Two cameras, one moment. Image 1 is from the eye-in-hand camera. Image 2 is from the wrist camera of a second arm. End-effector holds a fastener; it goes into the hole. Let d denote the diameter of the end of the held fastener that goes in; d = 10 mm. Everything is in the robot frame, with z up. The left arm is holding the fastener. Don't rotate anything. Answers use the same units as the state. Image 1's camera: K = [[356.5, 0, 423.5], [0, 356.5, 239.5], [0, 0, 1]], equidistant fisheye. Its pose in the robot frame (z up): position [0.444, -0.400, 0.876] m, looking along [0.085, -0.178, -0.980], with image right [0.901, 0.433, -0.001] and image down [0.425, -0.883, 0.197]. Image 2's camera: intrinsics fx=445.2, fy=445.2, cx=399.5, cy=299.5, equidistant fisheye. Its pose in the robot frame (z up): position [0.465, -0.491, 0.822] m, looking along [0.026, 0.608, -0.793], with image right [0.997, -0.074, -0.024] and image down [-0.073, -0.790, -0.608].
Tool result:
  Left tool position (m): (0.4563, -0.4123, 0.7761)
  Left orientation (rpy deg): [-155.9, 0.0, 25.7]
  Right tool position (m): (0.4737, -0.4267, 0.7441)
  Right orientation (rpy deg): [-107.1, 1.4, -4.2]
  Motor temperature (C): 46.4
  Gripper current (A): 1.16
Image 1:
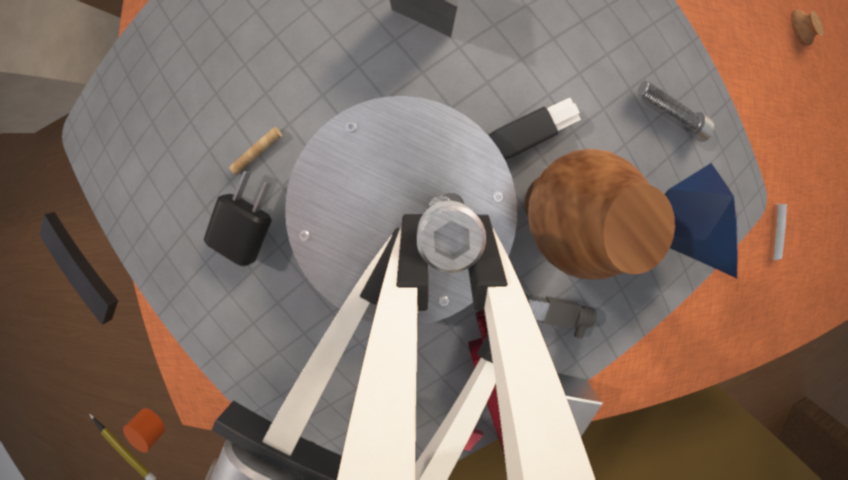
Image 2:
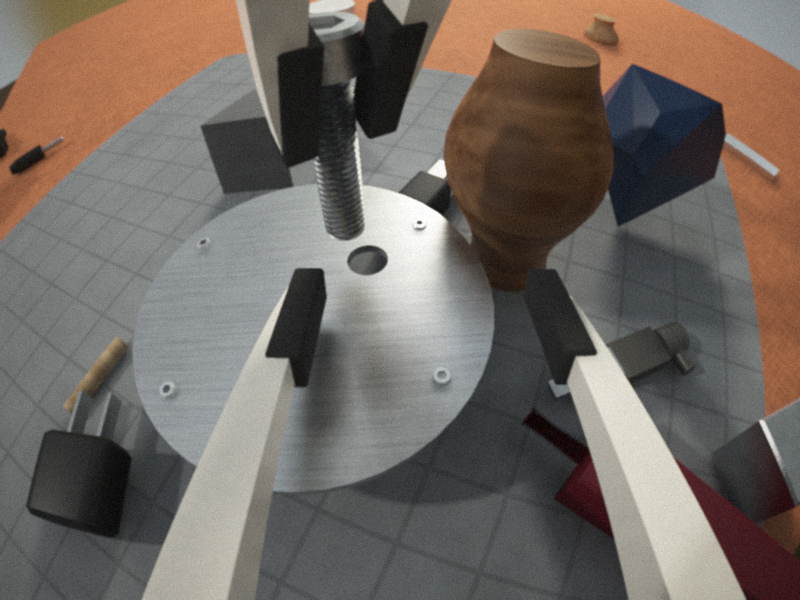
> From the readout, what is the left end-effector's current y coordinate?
-0.4123 m

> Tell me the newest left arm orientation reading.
[-155.9, 0.0, 25.7]

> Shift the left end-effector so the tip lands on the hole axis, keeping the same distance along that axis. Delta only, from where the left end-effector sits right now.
(0.0044, 0.0015, 0.0000)

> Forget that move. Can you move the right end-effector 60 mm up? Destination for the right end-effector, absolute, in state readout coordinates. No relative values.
(0.4737, -0.4267, 0.8041)
